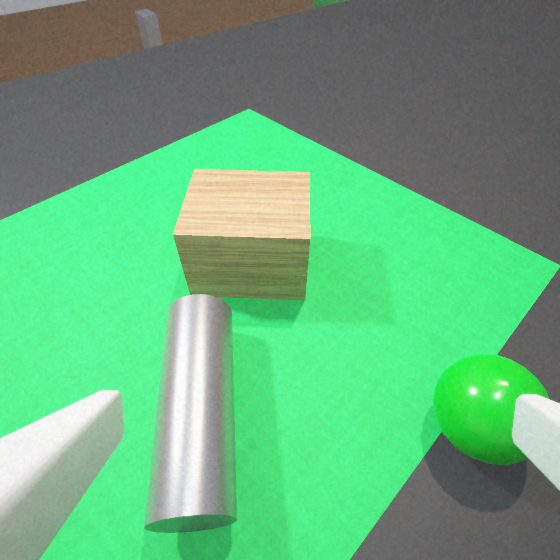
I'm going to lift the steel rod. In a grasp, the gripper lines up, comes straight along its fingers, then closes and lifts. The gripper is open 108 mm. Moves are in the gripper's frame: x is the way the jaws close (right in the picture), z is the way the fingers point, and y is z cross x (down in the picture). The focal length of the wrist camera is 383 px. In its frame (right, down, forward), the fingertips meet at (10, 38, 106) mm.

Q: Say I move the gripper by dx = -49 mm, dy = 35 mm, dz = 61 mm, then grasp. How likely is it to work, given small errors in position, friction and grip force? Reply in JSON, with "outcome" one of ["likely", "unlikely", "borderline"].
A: {"outcome": "likely"}
